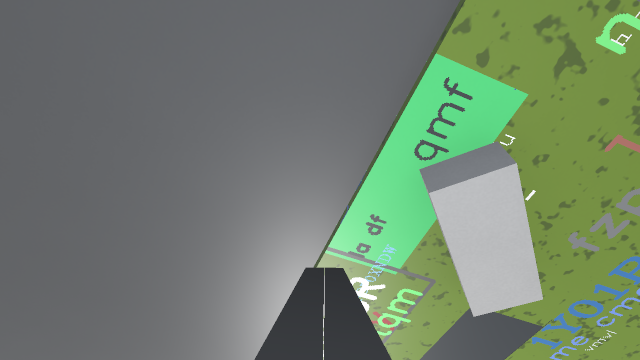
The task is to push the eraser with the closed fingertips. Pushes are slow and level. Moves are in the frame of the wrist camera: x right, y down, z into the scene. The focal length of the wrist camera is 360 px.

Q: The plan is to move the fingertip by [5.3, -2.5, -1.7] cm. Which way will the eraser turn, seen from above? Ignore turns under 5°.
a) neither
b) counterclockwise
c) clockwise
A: c
